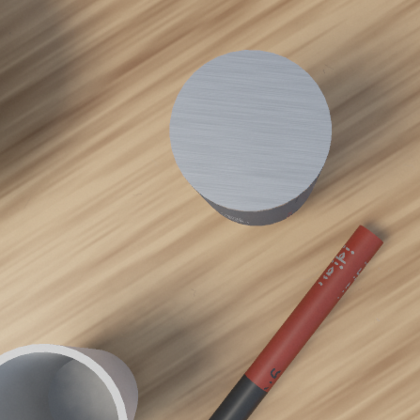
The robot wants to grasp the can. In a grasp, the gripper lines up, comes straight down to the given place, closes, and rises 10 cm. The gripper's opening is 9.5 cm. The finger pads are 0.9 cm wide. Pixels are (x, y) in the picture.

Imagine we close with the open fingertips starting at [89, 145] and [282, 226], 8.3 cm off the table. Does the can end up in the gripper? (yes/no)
no
